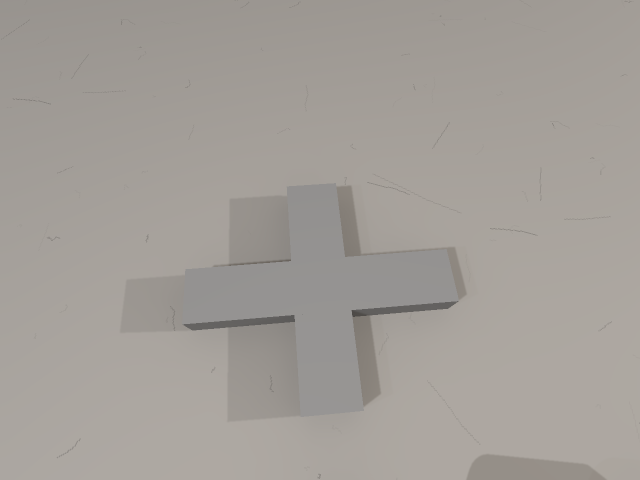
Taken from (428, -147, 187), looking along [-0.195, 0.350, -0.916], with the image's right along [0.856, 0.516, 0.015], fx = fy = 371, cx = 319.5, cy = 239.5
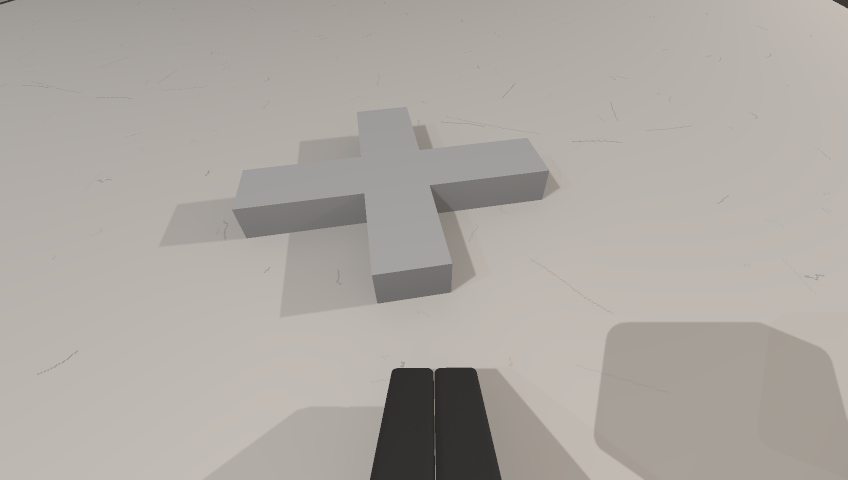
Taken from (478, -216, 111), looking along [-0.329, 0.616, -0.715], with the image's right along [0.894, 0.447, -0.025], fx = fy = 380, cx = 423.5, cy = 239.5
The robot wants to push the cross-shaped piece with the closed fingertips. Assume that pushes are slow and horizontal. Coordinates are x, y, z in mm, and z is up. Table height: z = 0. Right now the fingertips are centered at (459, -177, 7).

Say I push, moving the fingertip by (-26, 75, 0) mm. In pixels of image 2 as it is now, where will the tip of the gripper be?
(456, 204)

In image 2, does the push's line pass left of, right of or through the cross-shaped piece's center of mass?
Right of it

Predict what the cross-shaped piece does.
It slides, and turns counterclockwise by about 20° (seen from above).
